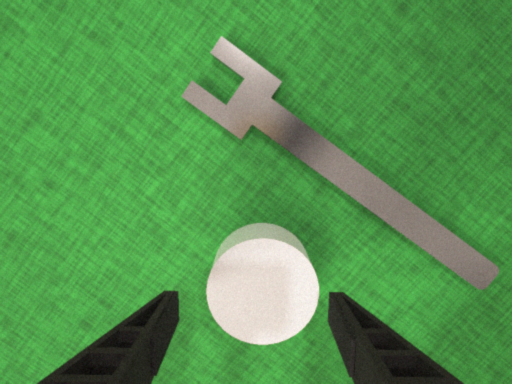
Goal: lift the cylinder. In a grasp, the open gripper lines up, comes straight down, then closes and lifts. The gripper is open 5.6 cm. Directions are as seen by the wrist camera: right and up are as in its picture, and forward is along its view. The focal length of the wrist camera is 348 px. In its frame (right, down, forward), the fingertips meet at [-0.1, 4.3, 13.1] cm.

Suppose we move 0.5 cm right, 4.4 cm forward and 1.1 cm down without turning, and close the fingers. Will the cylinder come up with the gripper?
Yes.

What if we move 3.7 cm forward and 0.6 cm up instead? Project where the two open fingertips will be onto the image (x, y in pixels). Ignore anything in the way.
[196, 268] and [312, 269]

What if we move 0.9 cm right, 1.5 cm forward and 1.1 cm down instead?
[207, 319] and [340, 320]

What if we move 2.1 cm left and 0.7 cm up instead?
[124, 288] and [273, 289]

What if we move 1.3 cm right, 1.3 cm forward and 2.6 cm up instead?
[218, 233] and [353, 234]

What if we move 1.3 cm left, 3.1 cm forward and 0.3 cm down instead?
[165, 290] and [285, 291]
